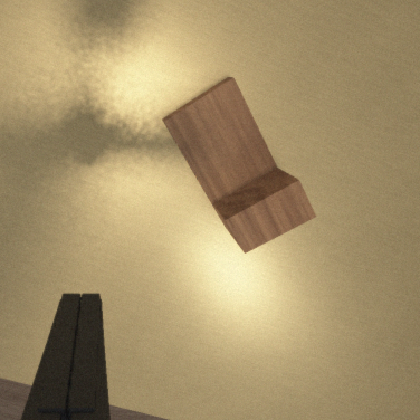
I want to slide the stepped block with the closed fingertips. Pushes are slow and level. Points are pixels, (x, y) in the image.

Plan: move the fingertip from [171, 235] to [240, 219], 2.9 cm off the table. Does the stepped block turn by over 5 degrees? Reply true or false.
true
